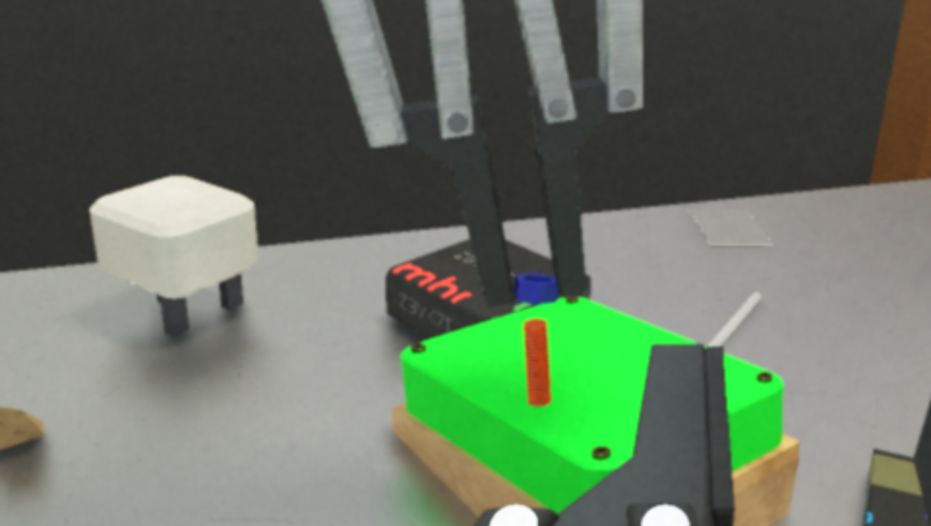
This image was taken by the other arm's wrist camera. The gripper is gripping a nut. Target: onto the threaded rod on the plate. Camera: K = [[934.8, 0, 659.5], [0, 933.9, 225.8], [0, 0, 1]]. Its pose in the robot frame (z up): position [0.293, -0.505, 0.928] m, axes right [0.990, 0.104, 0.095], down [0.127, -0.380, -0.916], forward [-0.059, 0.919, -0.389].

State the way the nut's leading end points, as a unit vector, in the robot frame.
[0.00, -0.23, -0.97]
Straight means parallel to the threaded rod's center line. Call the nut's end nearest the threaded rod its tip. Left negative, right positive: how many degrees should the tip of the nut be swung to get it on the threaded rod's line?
8°
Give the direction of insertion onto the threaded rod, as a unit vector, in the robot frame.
[0.12, -0.11, -0.99]
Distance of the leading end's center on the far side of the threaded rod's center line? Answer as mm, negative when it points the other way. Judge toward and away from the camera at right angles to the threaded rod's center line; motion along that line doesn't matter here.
0.1
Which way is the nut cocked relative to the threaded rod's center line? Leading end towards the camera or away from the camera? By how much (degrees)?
towards, 5°
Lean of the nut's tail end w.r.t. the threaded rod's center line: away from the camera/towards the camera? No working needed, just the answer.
away
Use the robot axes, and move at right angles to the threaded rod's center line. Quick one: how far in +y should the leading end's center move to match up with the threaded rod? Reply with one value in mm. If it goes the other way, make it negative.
-0.2
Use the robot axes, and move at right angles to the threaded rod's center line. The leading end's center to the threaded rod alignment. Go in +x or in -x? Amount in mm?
-x, 0.3 mm
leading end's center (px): (535, 299)
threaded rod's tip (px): (535, 322)
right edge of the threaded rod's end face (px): (547, 321)
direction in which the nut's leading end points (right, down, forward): [-0.11, 0.98, 0.17]
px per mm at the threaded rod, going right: 4.2
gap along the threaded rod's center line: 5.9 mm
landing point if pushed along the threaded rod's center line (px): (536, 322)
